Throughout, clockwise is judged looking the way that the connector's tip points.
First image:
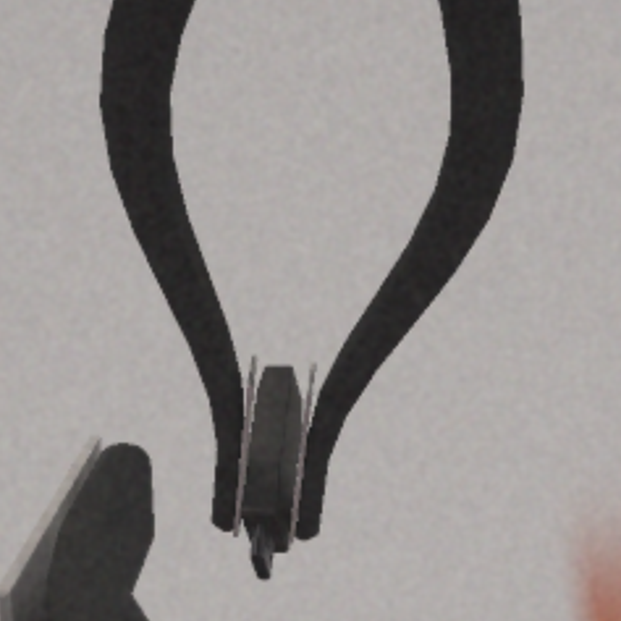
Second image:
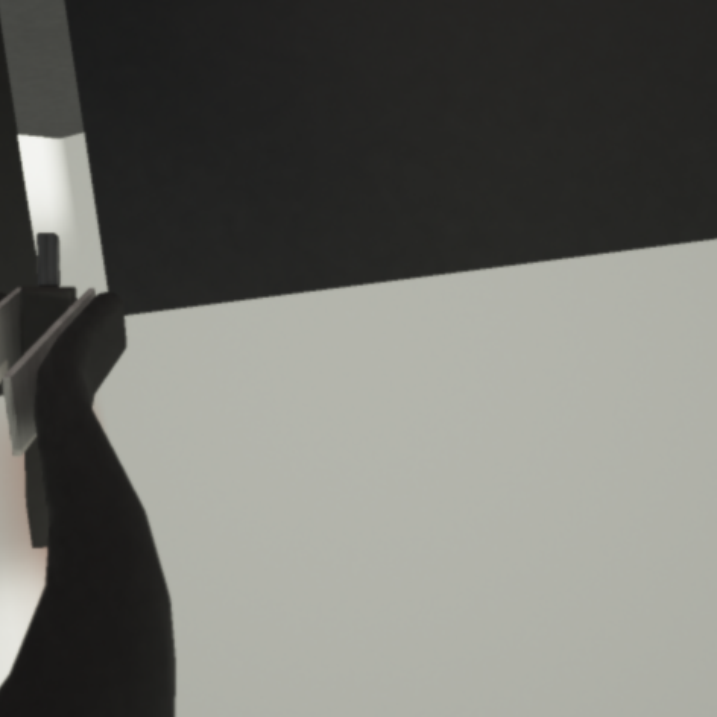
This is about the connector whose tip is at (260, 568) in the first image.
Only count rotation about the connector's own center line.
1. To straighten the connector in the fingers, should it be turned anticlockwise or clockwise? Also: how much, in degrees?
15° anticlockwise
